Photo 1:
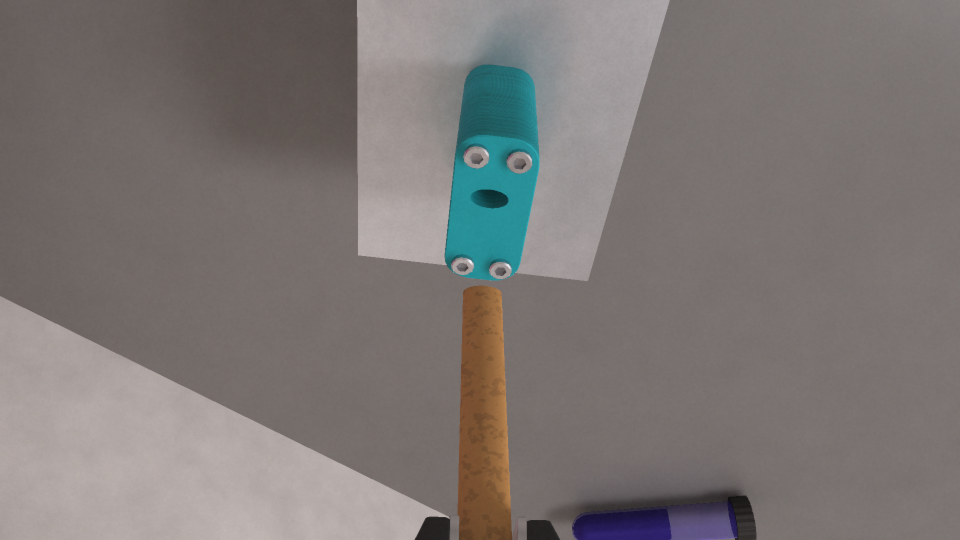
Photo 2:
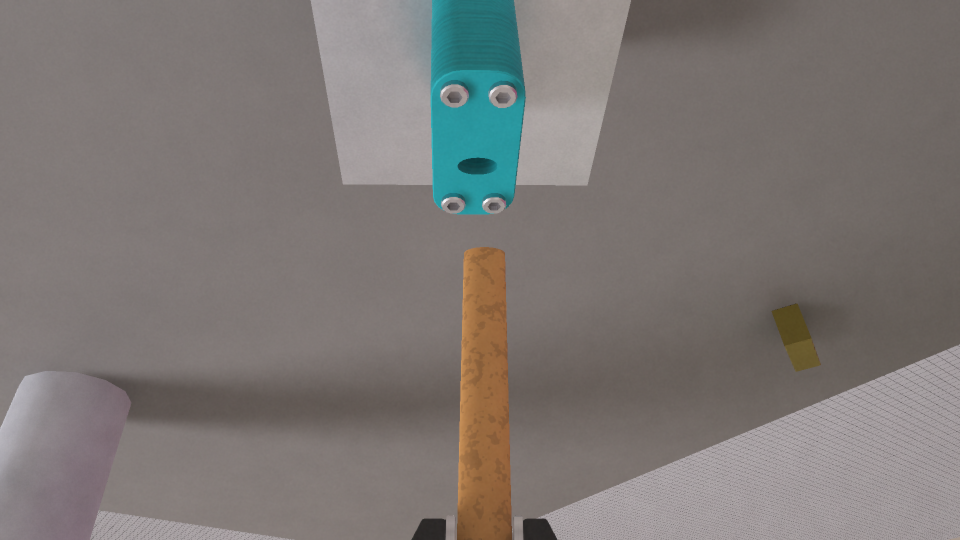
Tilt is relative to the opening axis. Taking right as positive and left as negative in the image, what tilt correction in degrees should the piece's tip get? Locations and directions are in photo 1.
2.3°
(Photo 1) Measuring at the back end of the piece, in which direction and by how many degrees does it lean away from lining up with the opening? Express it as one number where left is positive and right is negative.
-2.3°
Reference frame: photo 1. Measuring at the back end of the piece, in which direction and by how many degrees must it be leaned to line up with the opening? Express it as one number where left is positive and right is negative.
+2.3°
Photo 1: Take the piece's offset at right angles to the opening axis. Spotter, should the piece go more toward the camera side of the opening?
Yes
